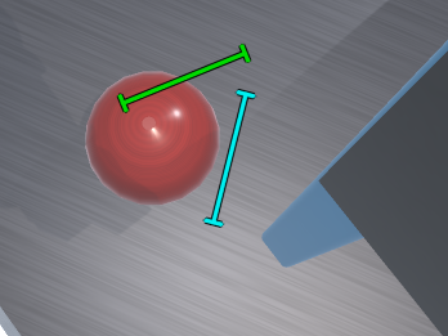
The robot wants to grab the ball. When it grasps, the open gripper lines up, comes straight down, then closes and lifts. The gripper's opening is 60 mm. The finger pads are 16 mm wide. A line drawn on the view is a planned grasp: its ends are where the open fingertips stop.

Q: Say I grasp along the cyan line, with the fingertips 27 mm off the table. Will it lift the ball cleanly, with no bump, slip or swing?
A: No.
